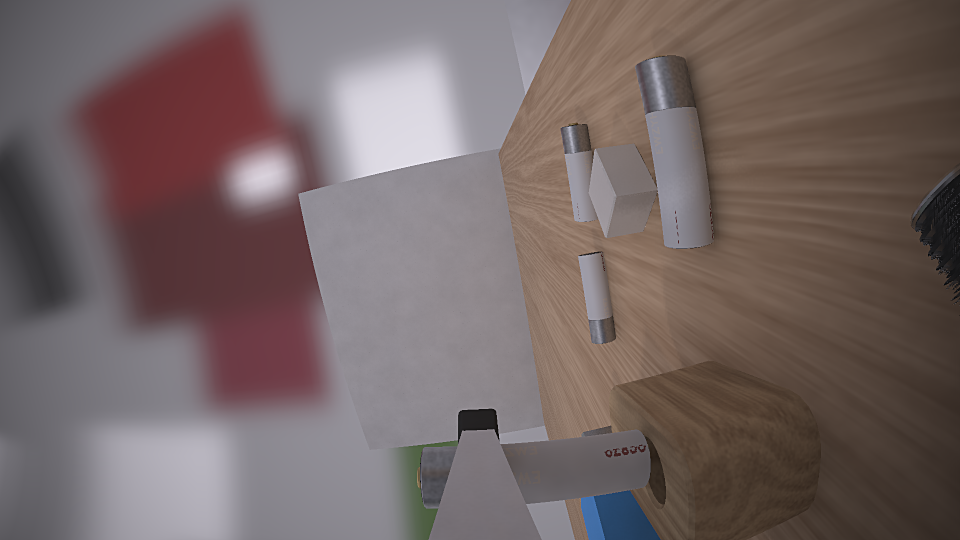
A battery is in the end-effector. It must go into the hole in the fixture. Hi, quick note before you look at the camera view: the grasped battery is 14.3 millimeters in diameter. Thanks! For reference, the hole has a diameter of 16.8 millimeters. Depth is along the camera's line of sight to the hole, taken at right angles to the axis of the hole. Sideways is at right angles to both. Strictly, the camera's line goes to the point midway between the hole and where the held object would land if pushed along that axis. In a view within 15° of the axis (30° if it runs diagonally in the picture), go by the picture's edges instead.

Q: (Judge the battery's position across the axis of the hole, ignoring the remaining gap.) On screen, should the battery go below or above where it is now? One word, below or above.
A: below

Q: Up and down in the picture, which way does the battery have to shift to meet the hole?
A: Down

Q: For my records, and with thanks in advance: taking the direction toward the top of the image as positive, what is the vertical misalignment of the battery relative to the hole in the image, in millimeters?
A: +4.2 mm

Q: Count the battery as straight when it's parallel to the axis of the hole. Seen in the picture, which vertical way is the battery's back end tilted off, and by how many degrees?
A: Up, 5°

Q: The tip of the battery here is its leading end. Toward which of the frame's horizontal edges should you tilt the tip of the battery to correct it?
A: Toward the top edge

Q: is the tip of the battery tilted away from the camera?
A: yes
